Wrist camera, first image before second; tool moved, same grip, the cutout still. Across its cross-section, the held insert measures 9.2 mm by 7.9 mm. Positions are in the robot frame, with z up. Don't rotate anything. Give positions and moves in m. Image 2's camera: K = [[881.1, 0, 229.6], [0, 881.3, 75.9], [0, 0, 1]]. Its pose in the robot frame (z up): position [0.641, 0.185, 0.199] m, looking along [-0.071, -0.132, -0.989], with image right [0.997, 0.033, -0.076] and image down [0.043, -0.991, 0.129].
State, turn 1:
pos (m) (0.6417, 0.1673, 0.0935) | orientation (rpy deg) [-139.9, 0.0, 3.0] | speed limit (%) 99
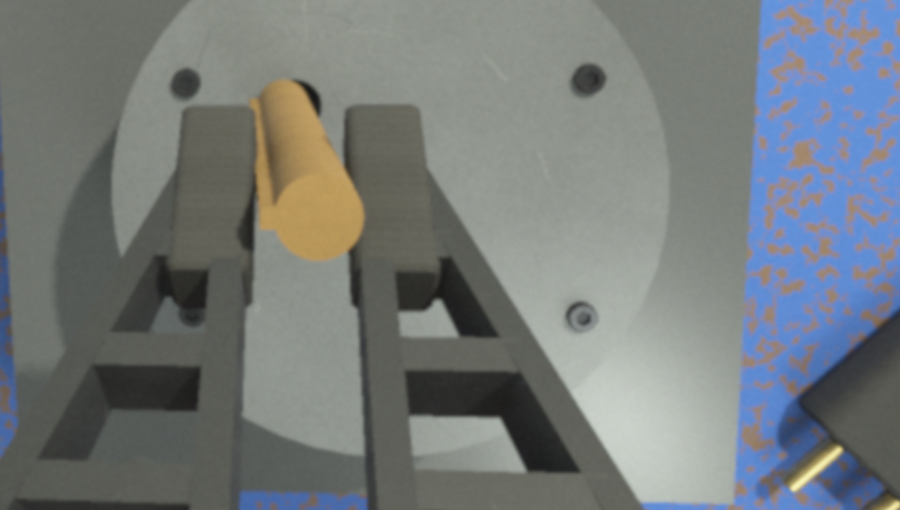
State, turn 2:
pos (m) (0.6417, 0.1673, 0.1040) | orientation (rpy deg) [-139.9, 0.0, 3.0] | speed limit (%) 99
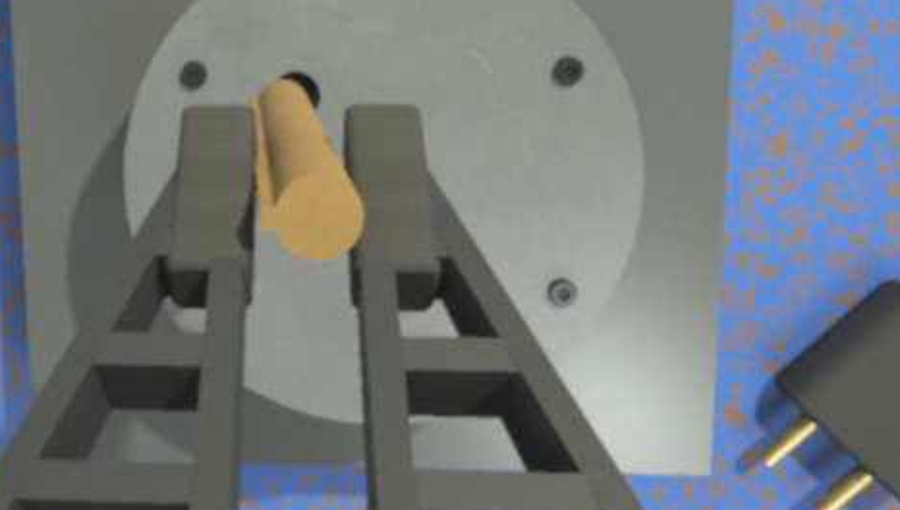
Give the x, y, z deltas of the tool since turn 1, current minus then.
(0.0000, 0.0000, 0.0105)
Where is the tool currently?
(0.6417, 0.1673, 0.1040)
